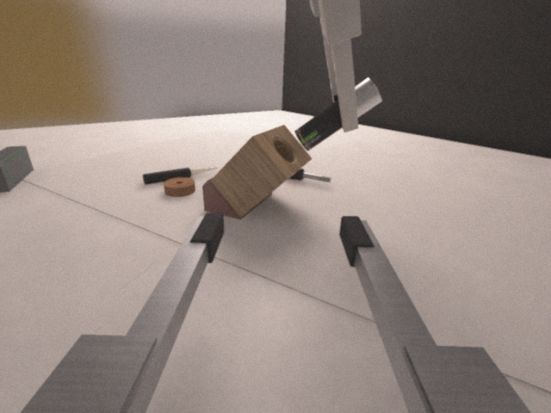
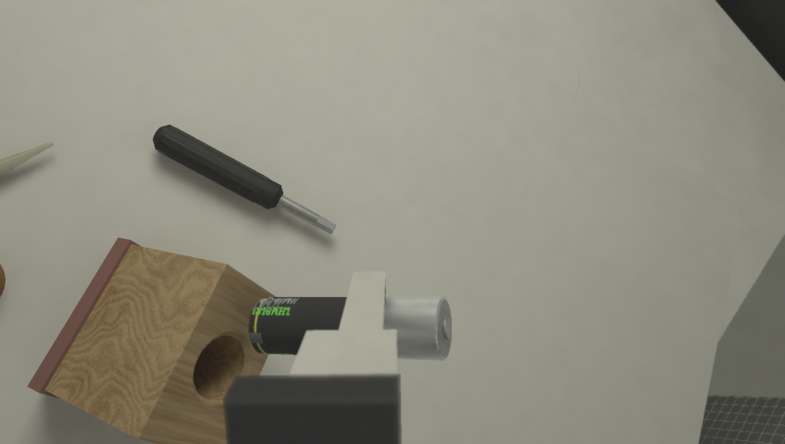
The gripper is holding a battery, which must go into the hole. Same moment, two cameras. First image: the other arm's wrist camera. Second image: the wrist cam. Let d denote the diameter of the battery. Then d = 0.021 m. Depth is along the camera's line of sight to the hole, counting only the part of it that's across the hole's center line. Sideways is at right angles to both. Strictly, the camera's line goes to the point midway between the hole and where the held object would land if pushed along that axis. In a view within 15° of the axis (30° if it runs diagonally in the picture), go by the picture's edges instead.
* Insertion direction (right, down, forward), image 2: [-0.85, -0.10, 0.52]
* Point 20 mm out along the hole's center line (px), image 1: (302,134)
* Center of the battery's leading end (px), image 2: (264,325)
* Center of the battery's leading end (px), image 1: (301,141)
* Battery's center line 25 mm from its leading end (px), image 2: (323,326)
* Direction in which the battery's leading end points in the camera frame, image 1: [-0.80, 0.50, 0.34]
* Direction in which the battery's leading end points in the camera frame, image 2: [-0.94, 0.05, 0.34]
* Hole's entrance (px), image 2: (223,368)
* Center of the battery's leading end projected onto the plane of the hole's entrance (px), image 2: (249,321)
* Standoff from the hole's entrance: 7.8 mm

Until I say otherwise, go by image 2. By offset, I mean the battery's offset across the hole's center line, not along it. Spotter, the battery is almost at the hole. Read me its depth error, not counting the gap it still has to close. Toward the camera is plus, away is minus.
-3.8 mm

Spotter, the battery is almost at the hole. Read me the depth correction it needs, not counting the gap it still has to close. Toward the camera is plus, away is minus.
+3.8 mm
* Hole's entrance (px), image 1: (285,149)

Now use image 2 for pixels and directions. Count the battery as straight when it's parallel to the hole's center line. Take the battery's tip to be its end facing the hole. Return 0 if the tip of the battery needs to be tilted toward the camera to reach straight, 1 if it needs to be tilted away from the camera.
1

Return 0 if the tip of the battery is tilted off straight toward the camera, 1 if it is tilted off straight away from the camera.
0

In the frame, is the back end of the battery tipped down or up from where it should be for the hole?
up
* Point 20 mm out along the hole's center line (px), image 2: (262,382)
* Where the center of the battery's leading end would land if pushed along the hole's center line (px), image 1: (295,146)
